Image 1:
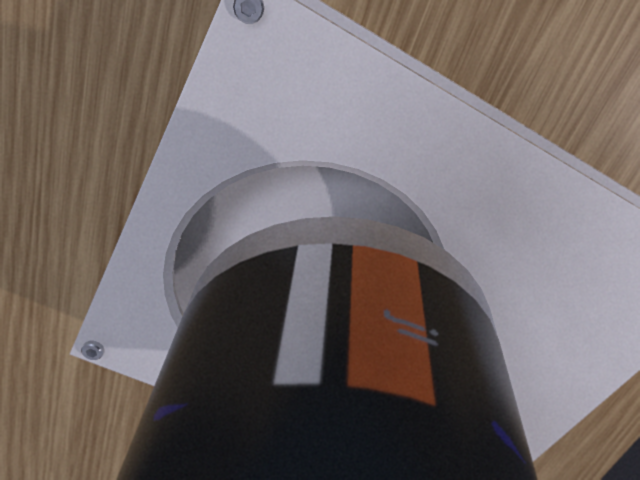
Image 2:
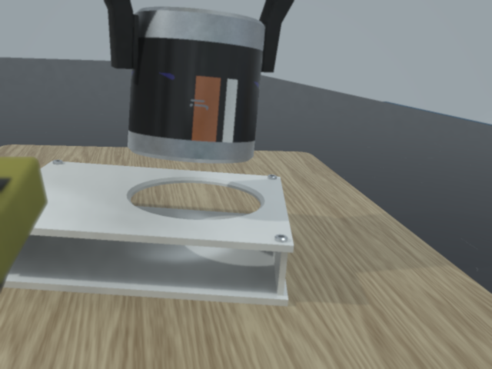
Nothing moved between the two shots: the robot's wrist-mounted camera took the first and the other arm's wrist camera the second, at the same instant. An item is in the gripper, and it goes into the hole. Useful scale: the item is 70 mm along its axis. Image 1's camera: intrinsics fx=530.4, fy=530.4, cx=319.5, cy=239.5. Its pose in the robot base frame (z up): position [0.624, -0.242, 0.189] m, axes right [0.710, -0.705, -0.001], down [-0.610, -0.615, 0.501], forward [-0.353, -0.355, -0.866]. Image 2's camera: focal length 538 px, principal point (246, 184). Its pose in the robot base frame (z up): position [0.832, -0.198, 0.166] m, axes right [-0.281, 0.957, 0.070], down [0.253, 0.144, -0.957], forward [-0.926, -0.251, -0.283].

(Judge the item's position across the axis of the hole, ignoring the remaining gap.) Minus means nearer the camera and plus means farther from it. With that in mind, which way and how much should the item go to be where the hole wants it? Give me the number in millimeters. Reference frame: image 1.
+7.2 mm
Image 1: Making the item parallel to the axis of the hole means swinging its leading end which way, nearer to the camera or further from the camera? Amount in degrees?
further, 5°
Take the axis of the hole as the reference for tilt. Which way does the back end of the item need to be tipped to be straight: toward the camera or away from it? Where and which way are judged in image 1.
The back end needs to be tipped toward the camera.
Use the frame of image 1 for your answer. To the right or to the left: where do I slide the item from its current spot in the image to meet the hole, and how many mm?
To the left, 7.6 mm
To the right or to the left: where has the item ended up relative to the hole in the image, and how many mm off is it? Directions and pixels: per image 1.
To the right, 7.6 mm
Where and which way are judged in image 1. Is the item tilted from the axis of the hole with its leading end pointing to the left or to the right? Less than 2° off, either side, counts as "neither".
right
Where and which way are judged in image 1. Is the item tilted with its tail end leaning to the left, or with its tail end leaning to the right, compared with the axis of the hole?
left
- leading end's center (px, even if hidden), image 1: (337, 336)
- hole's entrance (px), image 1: (306, 293)
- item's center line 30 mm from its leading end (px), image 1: (329, 461)
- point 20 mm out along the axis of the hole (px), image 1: (304, 343)
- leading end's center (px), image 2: (191, 154)
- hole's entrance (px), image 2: (196, 195)
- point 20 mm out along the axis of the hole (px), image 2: (198, 161)
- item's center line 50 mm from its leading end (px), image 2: (197, 57)
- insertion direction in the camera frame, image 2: [-0.07, 0.96, 0.28]
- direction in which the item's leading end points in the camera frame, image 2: [-0.09, 0.98, 0.17]
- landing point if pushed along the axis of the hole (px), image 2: (189, 201)
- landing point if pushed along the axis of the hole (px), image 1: (334, 271)
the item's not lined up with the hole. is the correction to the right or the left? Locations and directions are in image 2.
to the right
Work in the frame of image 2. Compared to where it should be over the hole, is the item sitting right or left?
left
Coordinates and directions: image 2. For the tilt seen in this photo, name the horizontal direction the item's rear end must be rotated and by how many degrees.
Left, 2°
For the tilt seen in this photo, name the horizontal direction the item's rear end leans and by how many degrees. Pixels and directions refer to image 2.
Right, 2°
